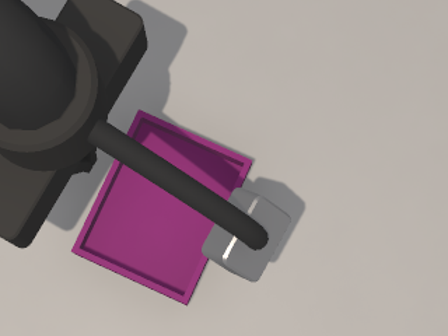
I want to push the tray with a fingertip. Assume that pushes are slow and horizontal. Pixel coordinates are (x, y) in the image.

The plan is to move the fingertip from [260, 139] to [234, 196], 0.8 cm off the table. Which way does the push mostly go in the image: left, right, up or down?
down

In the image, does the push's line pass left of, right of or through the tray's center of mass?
Right of it

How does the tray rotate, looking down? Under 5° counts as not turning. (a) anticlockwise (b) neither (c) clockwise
c
